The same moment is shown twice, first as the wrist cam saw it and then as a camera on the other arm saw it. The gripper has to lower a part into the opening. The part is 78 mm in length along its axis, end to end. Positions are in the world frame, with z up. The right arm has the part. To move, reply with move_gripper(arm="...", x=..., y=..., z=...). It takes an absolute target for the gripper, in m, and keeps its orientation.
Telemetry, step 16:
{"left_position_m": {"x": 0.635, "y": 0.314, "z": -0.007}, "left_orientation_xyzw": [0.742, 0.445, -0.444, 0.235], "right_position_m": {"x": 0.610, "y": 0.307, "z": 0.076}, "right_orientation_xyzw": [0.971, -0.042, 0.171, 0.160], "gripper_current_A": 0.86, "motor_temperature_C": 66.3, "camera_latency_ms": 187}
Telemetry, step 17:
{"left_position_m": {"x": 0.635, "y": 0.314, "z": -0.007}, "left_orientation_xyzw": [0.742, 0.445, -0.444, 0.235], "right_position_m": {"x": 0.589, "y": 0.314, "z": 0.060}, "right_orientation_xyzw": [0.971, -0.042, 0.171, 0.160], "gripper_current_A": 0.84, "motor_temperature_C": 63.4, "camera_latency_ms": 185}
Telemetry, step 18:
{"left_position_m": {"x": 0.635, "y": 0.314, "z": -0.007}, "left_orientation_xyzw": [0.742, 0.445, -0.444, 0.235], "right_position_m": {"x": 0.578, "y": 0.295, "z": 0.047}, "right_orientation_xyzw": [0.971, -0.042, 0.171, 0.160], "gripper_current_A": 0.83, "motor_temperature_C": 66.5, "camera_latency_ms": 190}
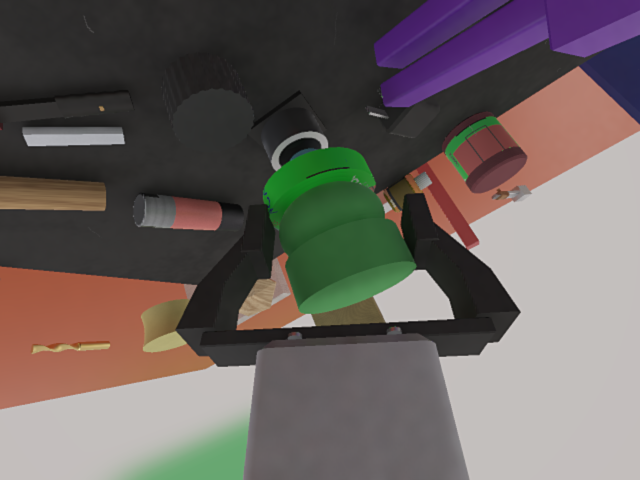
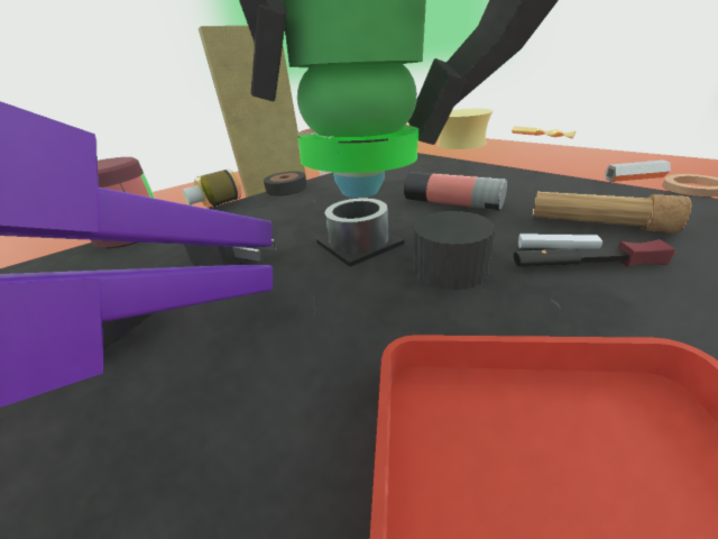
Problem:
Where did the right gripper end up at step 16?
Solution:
{"x": 0.610, "y": 0.307, "z": 0.076}
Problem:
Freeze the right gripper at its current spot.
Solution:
move_gripper(arm="right", x=0.578, y=0.295, z=0.047)
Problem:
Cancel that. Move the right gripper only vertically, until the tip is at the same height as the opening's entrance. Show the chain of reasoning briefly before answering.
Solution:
Now at {"x": 0.578, "y": 0.295, "z": 0.047}
Move by {"x": 0.000, "y": 0.000, "z": -0.014}
x: 0.578 + 0.000 = 0.578
y: 0.295 + 0.000 = 0.295
z: 0.047 - 0.014 = 0.033
=> move_gripper(arm="right", x=0.578, y=0.295, z=0.033)
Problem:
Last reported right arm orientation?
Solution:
[0.971, -0.042, 0.171, 0.160]
